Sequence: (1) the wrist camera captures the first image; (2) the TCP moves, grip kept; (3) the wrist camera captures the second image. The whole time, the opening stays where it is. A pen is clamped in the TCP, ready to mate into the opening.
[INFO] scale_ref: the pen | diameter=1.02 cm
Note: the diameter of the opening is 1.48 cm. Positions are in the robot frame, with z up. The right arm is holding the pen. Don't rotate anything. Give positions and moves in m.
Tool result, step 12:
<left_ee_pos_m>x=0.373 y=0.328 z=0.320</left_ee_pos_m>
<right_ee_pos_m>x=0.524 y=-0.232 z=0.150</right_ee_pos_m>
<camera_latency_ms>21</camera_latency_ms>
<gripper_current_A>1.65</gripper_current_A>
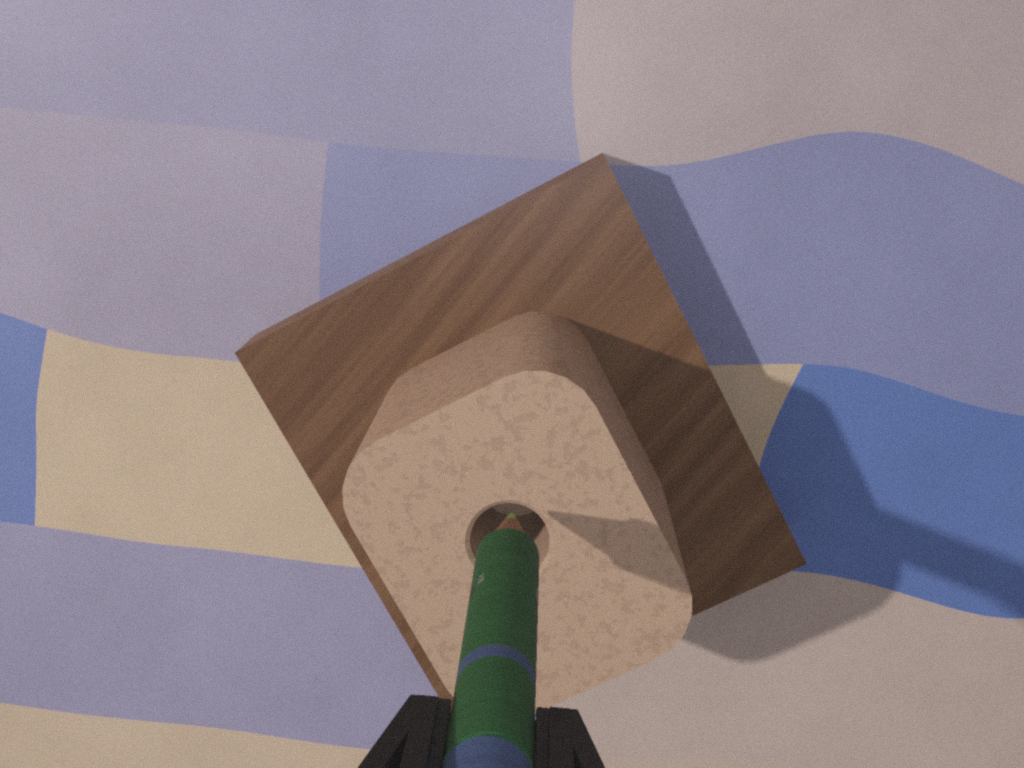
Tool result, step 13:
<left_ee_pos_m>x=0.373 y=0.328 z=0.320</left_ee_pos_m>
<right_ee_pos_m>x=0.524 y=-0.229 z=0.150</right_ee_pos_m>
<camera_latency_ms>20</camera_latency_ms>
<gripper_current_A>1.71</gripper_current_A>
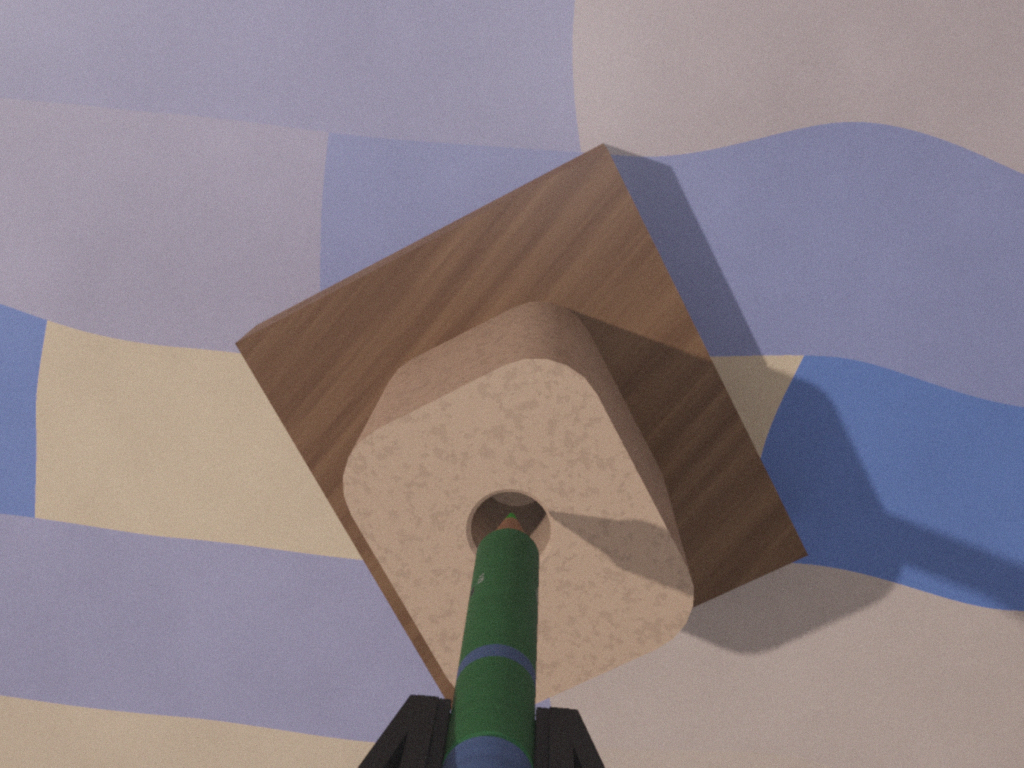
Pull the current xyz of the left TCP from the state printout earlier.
x=0.373 y=0.328 z=0.320
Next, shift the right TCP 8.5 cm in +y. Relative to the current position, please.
x=0.000 y=0.085 z=0.000
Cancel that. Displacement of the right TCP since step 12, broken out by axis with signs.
x=0.000 y=0.003 z=0.000
